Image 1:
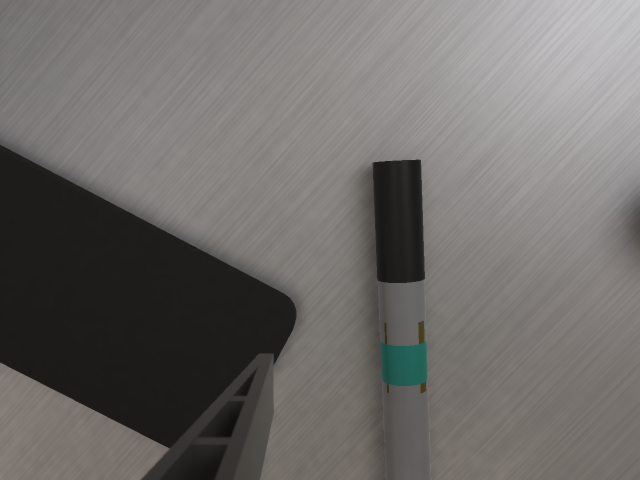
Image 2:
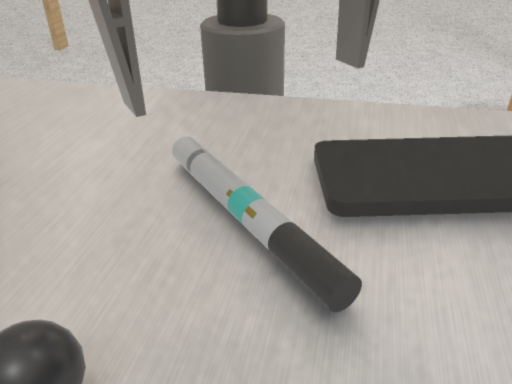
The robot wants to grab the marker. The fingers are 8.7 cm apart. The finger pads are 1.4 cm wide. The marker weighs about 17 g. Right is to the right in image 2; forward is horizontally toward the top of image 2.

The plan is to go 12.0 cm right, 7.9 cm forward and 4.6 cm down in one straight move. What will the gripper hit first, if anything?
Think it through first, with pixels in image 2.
Path of the gripper's tip: (253, 83) to (467, 109)
Height above the table: 7.4 cm to 2.8 cm
Nothing is in the way.
Answer: Nothing
